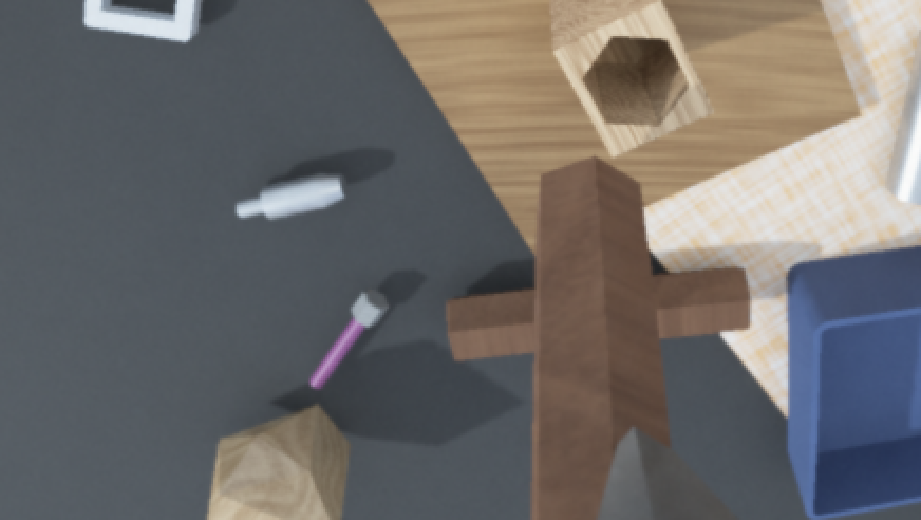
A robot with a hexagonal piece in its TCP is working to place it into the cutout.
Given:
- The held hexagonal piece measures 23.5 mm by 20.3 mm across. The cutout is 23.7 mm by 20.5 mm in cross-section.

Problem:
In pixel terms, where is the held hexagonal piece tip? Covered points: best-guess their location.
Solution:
(587, 198)
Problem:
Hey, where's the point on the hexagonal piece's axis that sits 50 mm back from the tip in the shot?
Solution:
(596, 390)
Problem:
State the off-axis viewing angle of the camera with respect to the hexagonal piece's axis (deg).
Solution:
39°
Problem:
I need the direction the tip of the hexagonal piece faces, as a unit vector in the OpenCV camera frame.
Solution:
[0.02, -0.81, 0.59]
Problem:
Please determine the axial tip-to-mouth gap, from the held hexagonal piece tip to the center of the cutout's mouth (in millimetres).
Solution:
16.8 mm
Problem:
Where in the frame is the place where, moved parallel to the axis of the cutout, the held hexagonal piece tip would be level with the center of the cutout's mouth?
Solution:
(583, 165)
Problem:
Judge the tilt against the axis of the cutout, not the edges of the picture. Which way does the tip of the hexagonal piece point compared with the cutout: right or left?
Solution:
Right
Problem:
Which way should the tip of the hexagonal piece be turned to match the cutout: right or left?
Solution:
Left
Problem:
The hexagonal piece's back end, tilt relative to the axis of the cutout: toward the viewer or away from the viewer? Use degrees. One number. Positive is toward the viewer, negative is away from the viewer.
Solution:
-12
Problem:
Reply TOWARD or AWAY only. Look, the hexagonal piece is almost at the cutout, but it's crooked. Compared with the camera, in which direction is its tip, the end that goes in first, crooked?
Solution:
TOWARD
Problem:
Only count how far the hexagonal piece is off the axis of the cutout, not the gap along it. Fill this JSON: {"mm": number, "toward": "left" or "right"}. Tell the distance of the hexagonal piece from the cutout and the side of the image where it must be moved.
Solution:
{"mm": 15.4, "toward": "right"}
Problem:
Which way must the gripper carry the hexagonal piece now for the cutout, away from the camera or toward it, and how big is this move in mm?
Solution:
Toward the camera, 17.3 mm.
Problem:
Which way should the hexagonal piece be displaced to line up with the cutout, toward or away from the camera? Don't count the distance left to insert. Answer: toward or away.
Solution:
toward
